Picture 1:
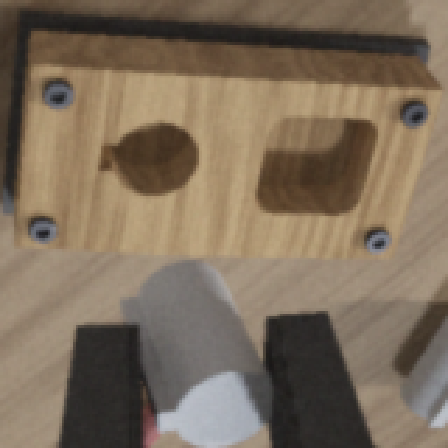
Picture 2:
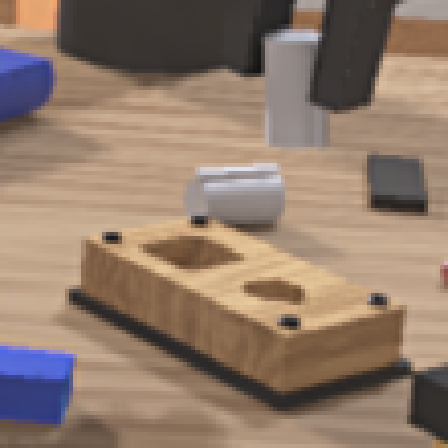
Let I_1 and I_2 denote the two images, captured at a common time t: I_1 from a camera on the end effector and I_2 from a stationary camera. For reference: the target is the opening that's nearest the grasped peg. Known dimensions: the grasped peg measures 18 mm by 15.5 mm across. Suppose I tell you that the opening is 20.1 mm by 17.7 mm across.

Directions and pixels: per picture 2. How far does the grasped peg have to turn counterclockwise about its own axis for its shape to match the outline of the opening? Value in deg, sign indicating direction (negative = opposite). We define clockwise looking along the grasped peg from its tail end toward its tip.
-9.8
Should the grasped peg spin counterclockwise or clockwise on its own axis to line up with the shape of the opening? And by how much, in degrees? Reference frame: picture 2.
clockwise, 9.8°
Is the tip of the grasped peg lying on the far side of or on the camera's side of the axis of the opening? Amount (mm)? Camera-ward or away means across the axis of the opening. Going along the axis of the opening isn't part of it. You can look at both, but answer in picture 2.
far side, 0.7 mm
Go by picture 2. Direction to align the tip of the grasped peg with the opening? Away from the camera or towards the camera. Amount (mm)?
towards, 0.7 mm
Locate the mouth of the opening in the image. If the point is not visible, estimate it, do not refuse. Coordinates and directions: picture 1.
(155,160)
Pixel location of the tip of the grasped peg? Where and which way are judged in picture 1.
(180,298)
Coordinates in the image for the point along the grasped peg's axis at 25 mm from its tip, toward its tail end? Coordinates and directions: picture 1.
(220,396)
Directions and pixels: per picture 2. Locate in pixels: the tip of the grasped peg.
(294,141)
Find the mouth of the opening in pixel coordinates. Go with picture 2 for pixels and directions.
(274,290)
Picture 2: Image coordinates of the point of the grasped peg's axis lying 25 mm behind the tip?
(293,47)
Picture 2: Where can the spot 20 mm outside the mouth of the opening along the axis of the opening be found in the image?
(281,219)
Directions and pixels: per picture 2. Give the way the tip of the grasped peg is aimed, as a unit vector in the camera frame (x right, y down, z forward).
[0.01, 0.98, 0.21]
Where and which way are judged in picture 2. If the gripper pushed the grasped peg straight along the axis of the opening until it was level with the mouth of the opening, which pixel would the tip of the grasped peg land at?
(280,290)
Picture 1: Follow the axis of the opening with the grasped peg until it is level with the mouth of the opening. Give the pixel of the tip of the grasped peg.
(151,166)
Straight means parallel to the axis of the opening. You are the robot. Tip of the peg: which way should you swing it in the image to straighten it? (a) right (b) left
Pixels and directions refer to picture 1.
a
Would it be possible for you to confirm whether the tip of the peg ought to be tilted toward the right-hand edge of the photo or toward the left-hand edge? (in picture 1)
It ought to be tilted toward the right-hand edge.
